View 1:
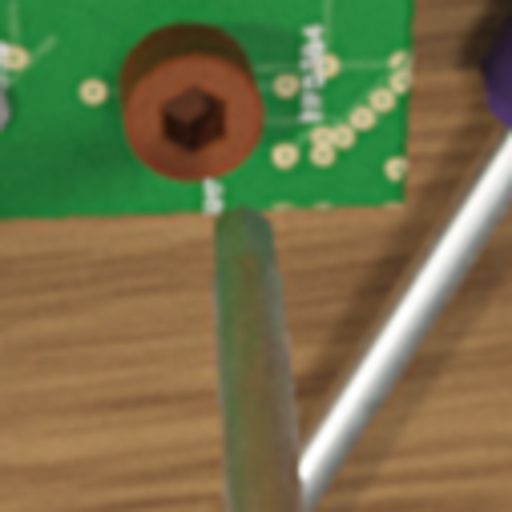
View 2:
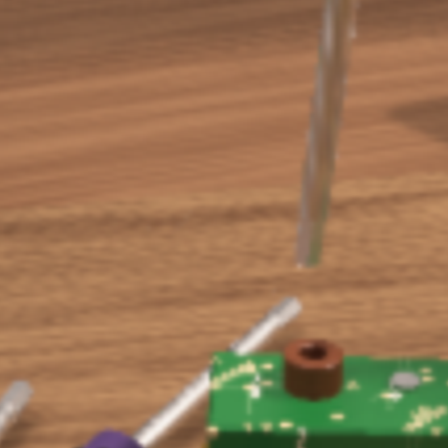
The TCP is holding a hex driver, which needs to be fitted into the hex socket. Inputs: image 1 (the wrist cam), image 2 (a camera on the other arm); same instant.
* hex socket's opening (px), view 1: (195, 121)
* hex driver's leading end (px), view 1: (242, 233)
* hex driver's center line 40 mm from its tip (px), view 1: (262, 465)
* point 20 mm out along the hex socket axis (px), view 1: (221, 227)
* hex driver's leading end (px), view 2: (306, 261)
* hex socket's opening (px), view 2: (313, 352)
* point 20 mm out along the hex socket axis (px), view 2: (317, 257)
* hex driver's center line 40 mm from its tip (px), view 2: (333, 57)
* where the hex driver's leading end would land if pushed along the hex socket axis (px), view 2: (303, 347)
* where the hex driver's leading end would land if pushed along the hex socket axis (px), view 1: (216, 136)
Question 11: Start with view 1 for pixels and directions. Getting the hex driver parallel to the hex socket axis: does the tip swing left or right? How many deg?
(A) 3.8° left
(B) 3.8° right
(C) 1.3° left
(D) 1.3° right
A
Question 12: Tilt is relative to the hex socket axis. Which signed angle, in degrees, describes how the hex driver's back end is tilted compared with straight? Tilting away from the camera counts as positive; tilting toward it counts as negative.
-4.3°
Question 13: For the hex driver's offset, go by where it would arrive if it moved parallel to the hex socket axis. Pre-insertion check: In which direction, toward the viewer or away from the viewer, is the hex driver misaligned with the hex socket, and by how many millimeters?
Away from the viewer, 1.9 mm
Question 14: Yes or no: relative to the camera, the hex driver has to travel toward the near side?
Yes
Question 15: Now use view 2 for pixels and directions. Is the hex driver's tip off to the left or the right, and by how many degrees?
The left, 4.8°
